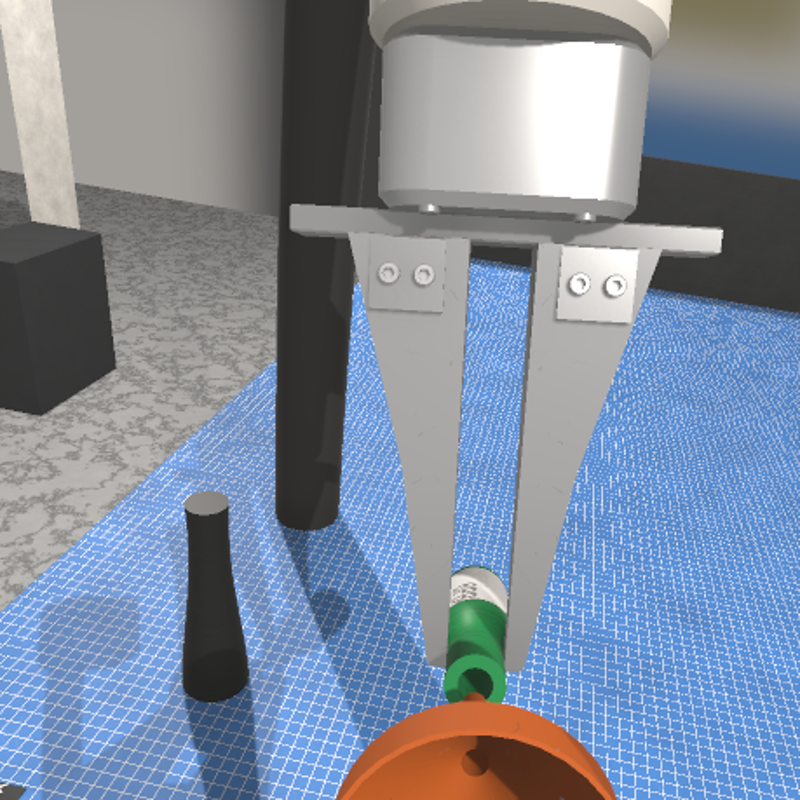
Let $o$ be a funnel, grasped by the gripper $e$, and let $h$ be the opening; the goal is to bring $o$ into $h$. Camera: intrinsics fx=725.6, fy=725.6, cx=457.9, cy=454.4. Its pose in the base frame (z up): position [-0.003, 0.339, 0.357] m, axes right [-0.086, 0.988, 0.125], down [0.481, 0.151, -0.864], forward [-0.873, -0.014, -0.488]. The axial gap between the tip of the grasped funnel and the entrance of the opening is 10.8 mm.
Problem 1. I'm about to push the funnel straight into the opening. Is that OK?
Yes. It's lined up and straight, so slide it straight in.
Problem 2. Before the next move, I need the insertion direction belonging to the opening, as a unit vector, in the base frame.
[-0.90, 0.00, -0.44]
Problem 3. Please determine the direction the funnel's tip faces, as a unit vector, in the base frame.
[-0.90, -0.01, -0.44]
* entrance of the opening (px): (475, 685)
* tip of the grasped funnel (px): (474, 704)
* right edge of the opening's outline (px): (493, 685)
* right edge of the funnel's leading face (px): (486, 704)
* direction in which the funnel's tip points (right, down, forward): [0.02, -0.05, 1.00]
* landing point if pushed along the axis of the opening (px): (474, 686)
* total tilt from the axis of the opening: 0°
